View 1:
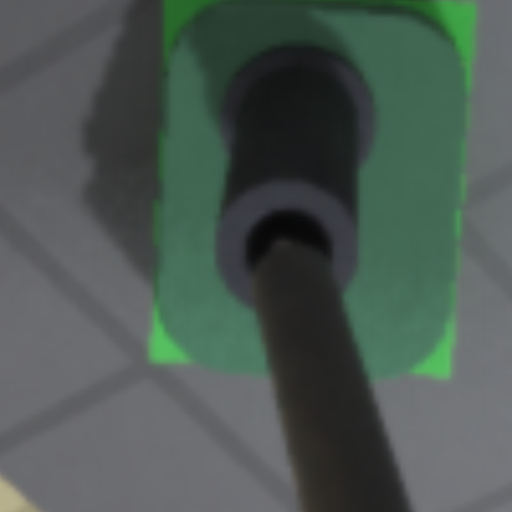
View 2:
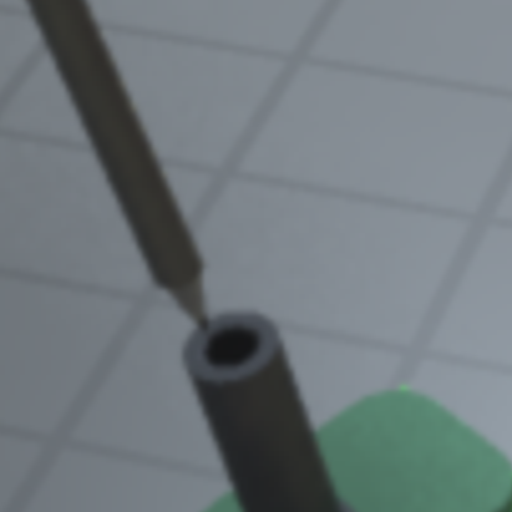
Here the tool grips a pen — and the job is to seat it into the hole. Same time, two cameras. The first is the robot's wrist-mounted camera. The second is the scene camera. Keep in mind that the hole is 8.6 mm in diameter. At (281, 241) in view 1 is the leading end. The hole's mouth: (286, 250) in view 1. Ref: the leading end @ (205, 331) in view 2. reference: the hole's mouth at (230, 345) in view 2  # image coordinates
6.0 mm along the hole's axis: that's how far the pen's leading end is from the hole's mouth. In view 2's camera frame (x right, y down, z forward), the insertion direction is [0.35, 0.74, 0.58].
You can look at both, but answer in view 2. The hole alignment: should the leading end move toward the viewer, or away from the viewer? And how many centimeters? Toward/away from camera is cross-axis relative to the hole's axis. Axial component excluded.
away, 0.2 cm

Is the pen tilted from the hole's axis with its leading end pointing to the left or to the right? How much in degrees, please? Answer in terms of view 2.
right, 2.9°

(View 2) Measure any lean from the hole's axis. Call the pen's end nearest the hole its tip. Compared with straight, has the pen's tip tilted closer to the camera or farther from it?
Closer to the camera.

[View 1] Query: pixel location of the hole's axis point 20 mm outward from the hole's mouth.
(279, 324)

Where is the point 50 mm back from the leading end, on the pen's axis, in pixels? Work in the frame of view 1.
(342, 462)

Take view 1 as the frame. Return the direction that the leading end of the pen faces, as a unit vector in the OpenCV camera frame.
[-0.13, -0.24, 0.96]

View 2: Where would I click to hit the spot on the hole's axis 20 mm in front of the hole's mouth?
(195, 251)

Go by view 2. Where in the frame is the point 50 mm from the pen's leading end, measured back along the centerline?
(88, 70)

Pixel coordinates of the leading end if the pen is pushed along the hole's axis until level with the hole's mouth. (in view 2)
(216, 358)

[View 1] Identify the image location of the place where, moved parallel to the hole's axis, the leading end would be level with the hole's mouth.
(283, 221)

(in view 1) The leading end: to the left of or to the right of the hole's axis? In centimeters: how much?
left, 0.1 cm
